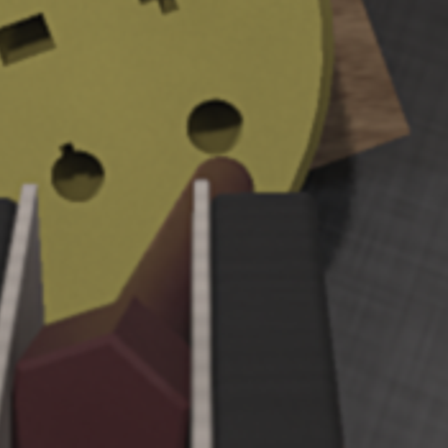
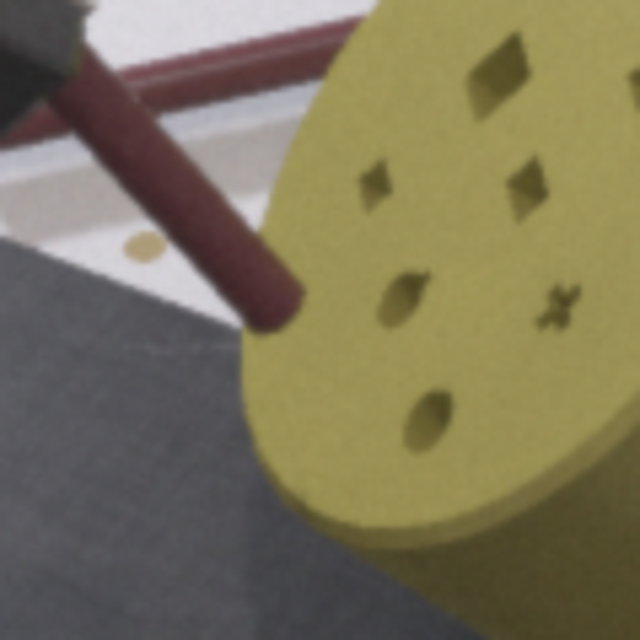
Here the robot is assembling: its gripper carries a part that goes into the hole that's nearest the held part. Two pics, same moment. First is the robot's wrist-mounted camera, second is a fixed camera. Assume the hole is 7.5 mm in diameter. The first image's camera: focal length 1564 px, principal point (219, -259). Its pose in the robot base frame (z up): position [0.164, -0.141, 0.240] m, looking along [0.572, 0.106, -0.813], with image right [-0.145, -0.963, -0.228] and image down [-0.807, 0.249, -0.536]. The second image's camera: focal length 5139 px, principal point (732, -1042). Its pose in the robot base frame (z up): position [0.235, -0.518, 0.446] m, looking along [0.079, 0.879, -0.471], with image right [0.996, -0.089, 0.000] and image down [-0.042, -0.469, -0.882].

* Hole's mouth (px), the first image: (215, 126)
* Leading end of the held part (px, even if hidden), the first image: (223, 186)
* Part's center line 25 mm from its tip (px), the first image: (189, 251)
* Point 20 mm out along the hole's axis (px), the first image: (216, 190)
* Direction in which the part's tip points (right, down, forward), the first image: [0.13, 0.03, 0.99]
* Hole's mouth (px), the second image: (428, 421)
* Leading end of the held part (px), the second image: (281, 312)
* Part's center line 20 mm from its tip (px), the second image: (172, 190)
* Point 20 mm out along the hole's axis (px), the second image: (296, 335)
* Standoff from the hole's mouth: 24.7 mm
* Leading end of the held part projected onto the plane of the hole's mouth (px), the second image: (444, 419)
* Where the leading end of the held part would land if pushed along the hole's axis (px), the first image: (221, 108)
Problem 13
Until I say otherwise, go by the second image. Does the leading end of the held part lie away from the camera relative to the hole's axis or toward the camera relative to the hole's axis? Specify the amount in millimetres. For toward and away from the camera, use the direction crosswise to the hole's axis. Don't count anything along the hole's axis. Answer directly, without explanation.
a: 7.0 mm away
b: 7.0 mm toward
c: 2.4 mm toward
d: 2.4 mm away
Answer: c
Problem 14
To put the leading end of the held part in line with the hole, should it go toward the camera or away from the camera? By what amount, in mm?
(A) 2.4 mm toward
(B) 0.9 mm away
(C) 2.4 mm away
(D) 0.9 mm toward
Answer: C
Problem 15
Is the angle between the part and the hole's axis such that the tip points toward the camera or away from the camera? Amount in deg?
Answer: 2 deg away
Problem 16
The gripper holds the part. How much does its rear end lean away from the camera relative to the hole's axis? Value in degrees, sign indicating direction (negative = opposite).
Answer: -2
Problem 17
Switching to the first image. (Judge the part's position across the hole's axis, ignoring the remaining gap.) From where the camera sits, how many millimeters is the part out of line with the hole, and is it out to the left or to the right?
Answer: 0.8 mm, to the right
